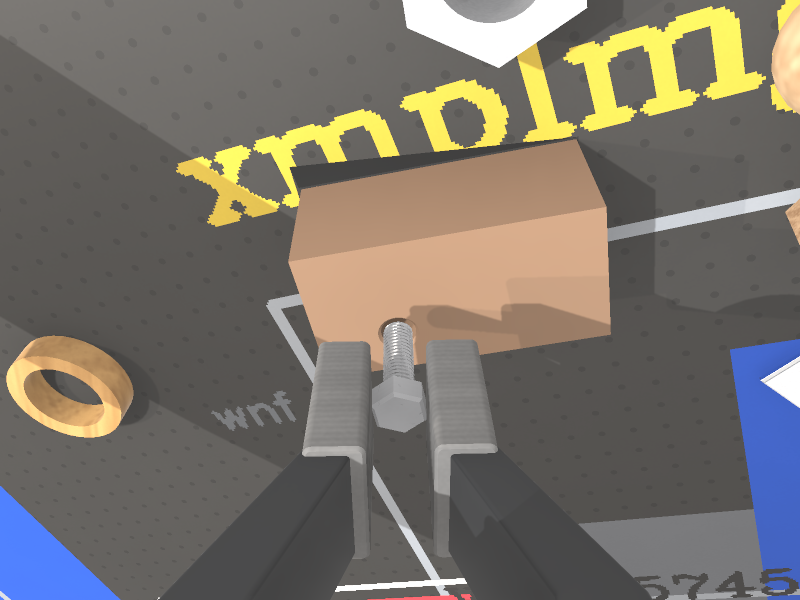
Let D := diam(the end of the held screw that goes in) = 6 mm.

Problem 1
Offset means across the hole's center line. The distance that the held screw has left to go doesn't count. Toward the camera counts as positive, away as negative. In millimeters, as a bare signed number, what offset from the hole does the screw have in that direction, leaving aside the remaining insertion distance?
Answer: 5.3
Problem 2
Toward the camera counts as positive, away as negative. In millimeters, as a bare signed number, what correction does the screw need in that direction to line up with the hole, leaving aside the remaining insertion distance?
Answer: -5.3
